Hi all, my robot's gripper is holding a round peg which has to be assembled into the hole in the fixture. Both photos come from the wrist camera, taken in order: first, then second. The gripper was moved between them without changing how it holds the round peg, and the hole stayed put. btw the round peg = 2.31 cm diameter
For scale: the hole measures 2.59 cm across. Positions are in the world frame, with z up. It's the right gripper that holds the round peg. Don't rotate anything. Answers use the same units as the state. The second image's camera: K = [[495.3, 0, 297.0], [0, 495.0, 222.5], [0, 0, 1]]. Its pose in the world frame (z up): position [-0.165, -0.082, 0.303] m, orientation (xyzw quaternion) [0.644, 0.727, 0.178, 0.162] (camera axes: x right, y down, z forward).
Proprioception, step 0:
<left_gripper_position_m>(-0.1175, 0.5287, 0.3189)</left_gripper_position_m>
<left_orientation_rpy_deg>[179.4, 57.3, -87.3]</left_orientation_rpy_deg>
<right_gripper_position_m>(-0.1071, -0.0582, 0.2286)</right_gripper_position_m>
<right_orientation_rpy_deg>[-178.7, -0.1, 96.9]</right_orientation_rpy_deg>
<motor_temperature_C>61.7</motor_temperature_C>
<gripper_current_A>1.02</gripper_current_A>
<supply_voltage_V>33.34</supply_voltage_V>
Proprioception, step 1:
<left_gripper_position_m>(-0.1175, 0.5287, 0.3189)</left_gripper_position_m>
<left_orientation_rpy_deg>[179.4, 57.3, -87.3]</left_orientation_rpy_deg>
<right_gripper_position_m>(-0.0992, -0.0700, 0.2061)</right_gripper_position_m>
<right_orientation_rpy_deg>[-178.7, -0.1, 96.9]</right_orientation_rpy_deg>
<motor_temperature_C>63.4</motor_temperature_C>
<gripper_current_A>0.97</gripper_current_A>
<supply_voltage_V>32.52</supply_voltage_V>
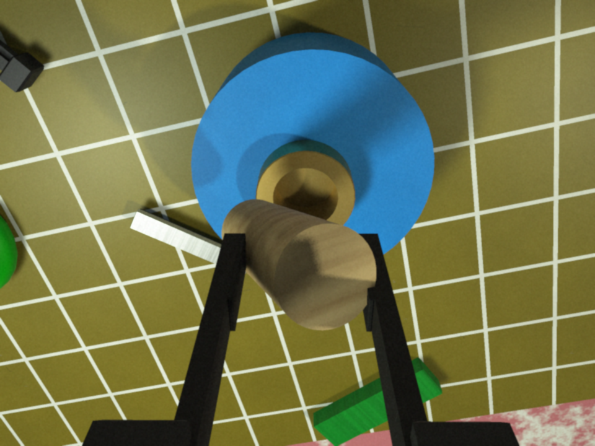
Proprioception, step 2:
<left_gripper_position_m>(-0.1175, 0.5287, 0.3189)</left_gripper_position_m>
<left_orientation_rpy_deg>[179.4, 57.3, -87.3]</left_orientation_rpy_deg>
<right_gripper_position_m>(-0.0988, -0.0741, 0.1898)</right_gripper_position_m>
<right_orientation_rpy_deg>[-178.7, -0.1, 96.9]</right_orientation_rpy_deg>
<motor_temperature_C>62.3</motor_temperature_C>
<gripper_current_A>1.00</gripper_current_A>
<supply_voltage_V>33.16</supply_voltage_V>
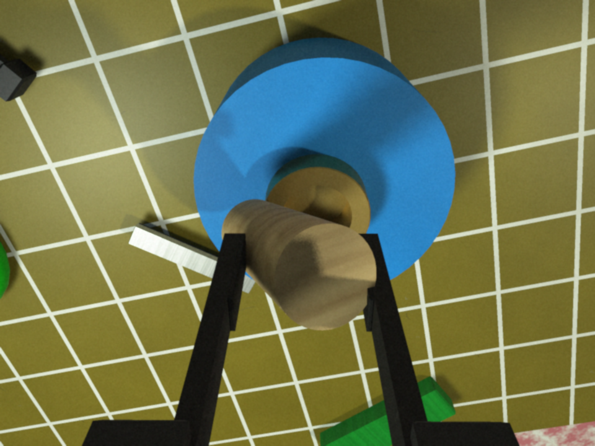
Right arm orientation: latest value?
[-178.7, -0.1, 96.9]
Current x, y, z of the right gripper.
(-0.0988, -0.0741, 0.1898)
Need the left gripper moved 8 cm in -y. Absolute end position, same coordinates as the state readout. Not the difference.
(-0.1175, 0.4487, 0.3189)
